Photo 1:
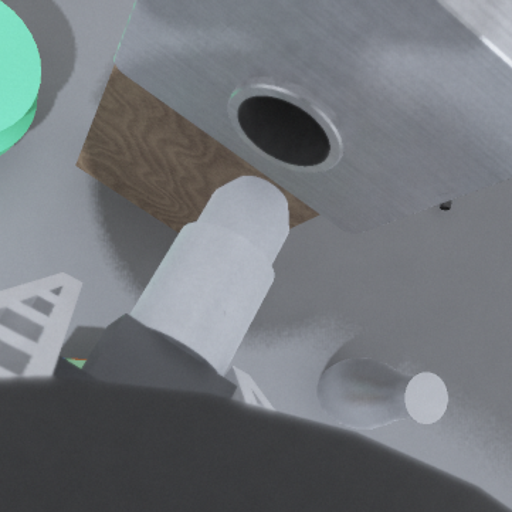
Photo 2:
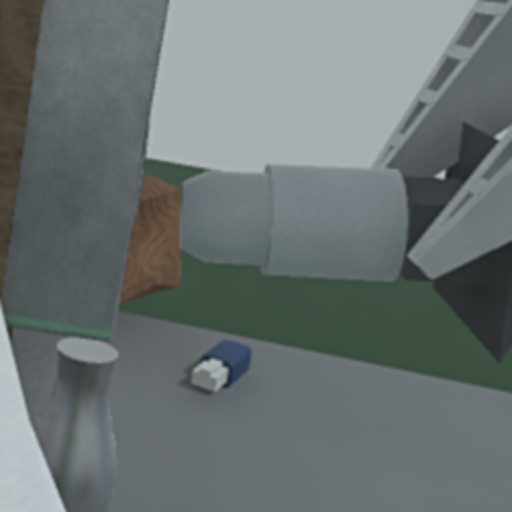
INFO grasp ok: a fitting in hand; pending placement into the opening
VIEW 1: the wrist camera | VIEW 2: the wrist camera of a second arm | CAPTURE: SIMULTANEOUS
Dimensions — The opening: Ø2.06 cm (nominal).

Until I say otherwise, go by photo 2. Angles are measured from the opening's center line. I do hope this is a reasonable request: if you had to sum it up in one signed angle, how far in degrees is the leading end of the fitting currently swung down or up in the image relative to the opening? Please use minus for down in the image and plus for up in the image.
-6°
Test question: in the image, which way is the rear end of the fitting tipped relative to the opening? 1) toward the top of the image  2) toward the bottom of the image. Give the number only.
1
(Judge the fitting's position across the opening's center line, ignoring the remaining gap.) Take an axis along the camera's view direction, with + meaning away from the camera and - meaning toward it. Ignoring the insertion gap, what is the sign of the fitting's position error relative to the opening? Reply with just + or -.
+
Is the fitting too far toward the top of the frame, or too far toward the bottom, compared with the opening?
Too far toward the bottom
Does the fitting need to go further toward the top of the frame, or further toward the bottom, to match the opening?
Further toward the top
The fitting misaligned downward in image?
Yes
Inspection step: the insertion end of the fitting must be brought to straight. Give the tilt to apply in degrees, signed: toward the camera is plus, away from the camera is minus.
4°
